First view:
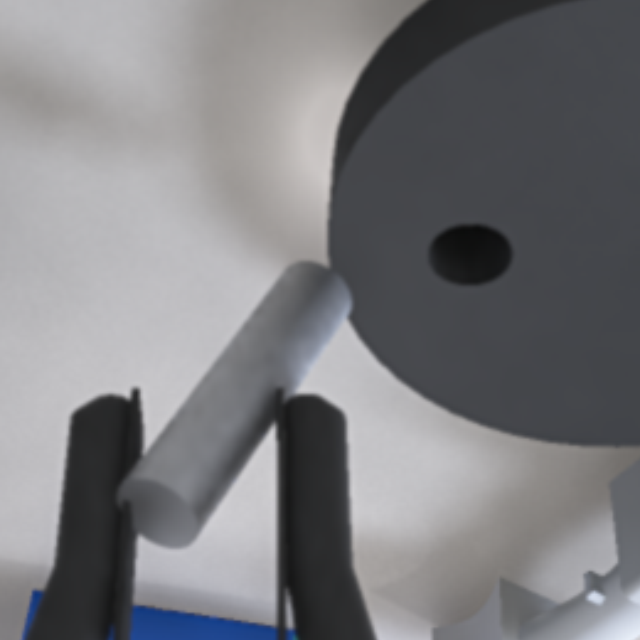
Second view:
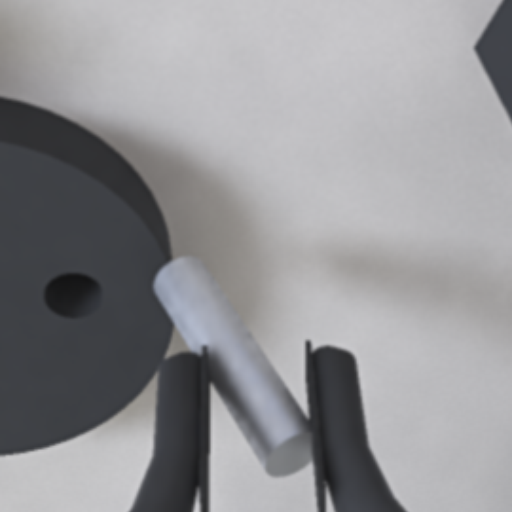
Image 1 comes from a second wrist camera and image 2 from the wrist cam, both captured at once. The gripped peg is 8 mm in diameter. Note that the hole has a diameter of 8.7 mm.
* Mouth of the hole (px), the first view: (470, 255)
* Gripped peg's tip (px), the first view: (315, 293)
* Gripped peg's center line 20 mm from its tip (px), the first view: (230, 412)
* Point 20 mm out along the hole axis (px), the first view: (474, 401)
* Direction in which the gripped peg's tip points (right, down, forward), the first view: [0.42, -0.55, 0.72]
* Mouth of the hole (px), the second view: (73, 295)
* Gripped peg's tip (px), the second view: (179, 278)
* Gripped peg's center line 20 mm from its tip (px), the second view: (242, 375)
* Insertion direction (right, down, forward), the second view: [-0.10, -0.64, 0.76]
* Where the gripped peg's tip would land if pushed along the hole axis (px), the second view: (178, 266)
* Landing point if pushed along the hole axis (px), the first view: (317, 274)
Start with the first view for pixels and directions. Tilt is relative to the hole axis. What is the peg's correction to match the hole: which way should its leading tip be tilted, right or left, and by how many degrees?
Left, 20.4 degrees
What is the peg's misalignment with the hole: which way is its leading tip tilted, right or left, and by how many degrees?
Right, 20.4 degrees
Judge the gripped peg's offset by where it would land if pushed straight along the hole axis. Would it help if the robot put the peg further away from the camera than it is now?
No
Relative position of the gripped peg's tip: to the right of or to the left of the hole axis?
Left
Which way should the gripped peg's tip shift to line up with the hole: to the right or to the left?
Right
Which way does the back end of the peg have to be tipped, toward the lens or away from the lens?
Away from the lens
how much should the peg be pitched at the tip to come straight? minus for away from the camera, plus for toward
+7.0°
